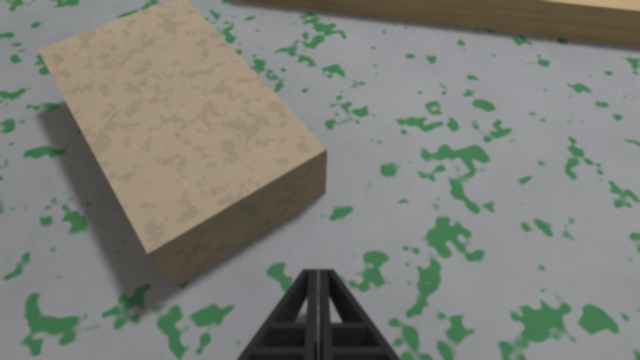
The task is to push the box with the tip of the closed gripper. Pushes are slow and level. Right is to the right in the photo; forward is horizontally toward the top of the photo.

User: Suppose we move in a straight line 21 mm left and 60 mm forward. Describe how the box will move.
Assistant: It slides, and turns counterclockwise by about 20° (seen from above).

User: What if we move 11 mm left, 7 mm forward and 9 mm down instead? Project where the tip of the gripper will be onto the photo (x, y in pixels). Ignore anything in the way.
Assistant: [282, 269]

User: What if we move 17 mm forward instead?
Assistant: [318, 226]

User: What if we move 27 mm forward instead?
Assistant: [318, 198]

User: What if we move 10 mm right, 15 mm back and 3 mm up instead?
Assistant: [358, 332]

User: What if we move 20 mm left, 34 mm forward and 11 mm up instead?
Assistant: [250, 160]
